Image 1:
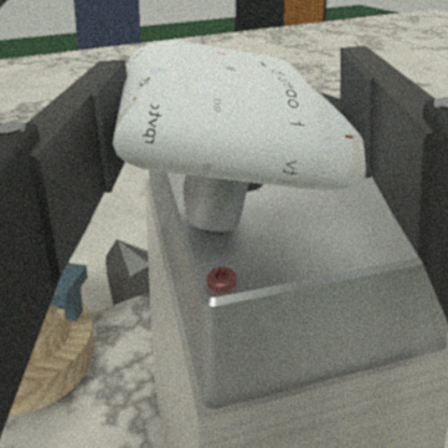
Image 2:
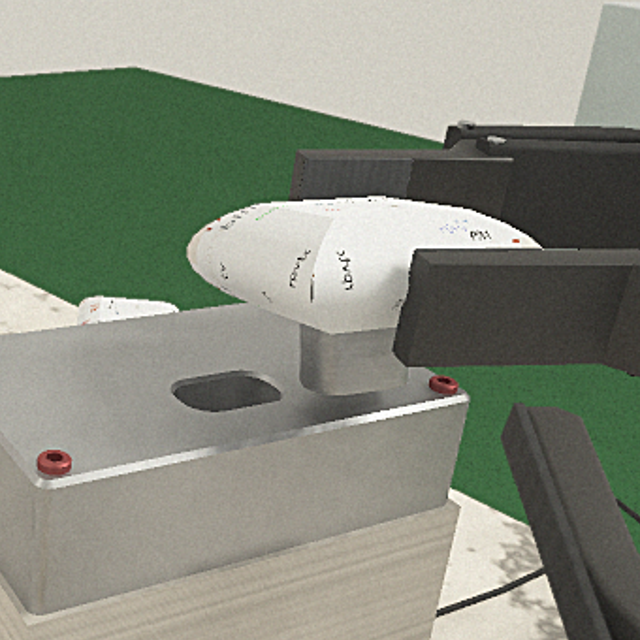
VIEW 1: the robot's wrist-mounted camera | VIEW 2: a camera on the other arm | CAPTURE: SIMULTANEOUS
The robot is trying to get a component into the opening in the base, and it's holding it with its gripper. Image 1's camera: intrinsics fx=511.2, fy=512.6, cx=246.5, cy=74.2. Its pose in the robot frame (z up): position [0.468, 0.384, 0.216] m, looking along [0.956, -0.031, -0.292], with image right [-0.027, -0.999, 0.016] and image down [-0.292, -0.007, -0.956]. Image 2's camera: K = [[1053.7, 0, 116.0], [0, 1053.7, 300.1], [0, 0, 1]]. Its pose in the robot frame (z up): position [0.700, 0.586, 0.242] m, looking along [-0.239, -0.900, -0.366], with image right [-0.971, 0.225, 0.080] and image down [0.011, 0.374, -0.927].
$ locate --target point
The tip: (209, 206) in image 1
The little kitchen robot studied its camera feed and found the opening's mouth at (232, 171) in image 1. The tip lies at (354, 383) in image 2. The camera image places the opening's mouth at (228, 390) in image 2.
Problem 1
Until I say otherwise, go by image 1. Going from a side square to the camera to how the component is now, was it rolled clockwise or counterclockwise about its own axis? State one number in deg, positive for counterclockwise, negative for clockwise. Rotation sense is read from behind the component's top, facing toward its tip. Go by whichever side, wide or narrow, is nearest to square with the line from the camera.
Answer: +11.8

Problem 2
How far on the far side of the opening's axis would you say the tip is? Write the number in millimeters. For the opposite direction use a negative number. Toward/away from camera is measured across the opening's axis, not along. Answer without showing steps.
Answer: -27

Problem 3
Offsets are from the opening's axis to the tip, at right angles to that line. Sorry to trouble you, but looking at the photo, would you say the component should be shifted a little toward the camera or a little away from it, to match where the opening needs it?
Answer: away

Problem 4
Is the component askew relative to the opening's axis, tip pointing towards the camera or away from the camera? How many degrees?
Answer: towards, 2.7°

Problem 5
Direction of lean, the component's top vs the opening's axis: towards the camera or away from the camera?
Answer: away

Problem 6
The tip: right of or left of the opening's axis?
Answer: left

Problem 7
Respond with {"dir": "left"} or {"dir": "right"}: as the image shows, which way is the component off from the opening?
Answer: {"dir": "left"}

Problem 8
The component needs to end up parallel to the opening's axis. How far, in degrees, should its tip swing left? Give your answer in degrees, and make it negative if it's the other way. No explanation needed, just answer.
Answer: -11.3

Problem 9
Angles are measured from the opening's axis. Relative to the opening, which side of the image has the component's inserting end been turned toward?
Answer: Left

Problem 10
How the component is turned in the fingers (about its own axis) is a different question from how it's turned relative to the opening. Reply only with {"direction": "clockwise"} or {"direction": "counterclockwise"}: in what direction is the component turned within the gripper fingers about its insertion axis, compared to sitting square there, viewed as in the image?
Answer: {"direction": "counterclockwise"}

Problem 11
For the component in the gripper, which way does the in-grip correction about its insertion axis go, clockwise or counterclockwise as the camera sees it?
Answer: clockwise

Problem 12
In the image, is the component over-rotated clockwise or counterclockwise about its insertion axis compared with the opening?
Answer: clockwise

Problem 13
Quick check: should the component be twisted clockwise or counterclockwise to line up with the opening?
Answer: counterclockwise
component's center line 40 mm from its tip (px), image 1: (239, 65)
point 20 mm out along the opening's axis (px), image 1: (233, 114)
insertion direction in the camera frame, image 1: [-0.02, 0.96, 0.29]
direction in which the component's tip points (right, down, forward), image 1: [-0.21, 0.95, 0.23]
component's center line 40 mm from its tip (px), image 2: (359, 208)
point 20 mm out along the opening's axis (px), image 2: (239, 309)
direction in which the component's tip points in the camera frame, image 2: [0.01, 0.98, 0.20]
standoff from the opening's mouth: 4 mm
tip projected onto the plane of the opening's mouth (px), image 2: (351, 399)
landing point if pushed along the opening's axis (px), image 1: (209, 219)

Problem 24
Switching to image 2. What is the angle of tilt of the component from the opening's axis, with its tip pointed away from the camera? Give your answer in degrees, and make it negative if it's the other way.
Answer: -8.9

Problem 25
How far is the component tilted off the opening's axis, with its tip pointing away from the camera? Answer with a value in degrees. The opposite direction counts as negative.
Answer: -8.9
